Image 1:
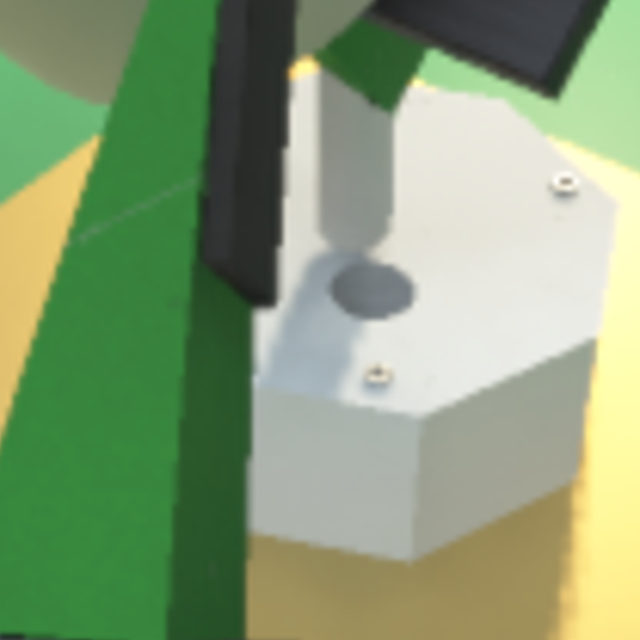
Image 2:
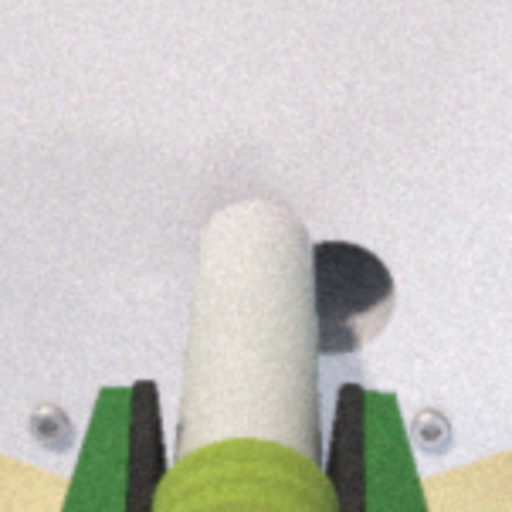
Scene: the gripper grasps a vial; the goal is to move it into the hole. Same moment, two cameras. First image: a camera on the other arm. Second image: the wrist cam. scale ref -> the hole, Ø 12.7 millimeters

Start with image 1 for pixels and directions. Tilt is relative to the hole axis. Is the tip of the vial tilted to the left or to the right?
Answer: The tip is tilted to the right.

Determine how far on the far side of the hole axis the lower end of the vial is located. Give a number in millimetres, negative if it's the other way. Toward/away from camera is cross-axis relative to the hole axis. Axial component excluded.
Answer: +10
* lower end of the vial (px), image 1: (353, 228)
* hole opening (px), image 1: (372, 290)
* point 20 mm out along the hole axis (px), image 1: (379, 183)
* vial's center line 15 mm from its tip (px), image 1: (354, 150)
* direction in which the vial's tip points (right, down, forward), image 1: [-0.10, 0.84, 0.53]
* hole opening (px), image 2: (333, 298)
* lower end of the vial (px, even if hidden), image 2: (255, 251)
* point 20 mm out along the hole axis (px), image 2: (342, 389)
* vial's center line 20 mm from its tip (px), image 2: (251, 347)
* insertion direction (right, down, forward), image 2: [0.01, -0.49, 0.87]
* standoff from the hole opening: 3 mm
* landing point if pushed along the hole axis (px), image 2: (255, 238)
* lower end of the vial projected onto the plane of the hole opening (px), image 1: (352, 245)

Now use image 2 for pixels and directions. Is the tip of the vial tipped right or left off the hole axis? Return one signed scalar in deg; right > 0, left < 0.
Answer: +1
